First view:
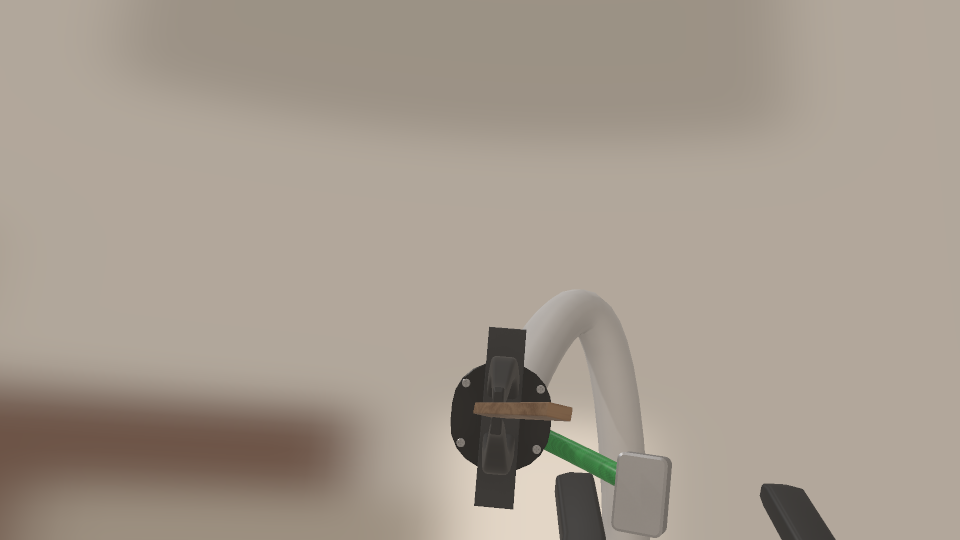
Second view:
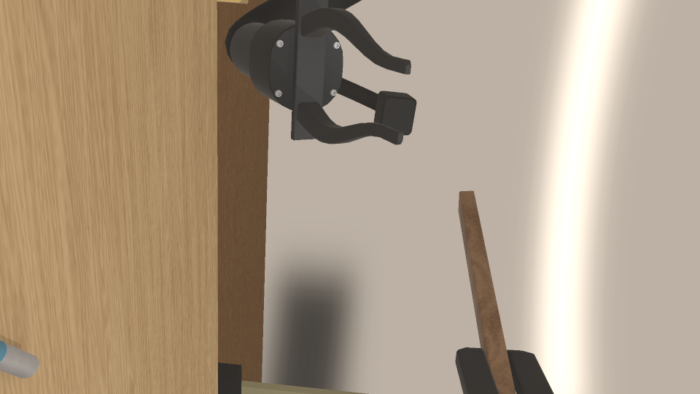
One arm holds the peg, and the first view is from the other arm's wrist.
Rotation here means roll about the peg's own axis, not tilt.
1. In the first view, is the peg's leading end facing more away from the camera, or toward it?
toward
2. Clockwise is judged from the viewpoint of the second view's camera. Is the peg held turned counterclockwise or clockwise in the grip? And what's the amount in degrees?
7° counterclockwise
